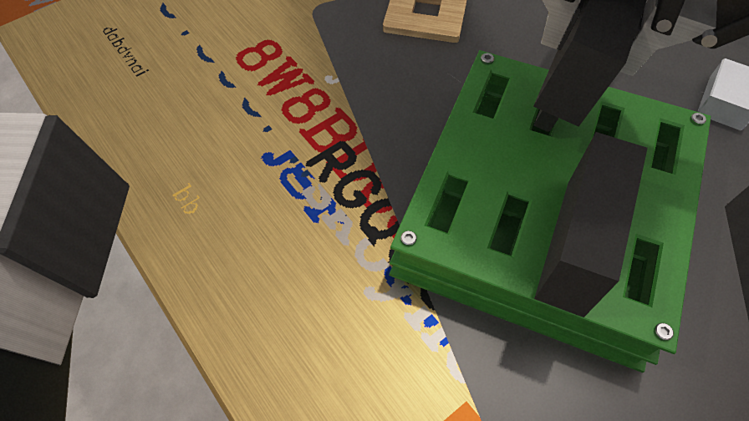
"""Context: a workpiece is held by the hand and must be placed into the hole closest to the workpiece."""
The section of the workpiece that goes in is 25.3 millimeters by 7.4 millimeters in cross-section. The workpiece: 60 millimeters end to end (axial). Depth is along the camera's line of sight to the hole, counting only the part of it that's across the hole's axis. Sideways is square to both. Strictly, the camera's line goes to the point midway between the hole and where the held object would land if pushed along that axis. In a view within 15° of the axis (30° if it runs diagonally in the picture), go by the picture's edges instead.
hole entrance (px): (548, 110)
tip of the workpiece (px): (548, 110)
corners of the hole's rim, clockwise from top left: (546, 86), (565, 92), (551, 134), (531, 128)
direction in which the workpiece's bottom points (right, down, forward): [-0.12, 0.47, 0.87]
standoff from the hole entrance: 4 mm
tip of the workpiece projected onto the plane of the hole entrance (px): (546, 116)
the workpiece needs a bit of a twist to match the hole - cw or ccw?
ccw
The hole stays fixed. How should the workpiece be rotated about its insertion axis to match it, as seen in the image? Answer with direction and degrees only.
counterclockwise 3 degrees
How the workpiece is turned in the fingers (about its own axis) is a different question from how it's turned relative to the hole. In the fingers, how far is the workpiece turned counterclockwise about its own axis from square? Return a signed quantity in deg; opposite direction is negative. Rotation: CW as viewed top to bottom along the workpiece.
-3
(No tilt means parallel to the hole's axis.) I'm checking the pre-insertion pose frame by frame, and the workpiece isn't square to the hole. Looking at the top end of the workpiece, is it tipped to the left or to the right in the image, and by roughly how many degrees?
To the right, about 8°
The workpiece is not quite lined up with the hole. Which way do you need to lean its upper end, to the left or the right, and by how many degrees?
To the left, 8°
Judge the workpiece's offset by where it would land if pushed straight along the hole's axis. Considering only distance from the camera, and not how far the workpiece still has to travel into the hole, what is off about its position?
It is too close to the camera
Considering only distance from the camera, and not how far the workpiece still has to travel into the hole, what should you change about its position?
Move it farther from the camera
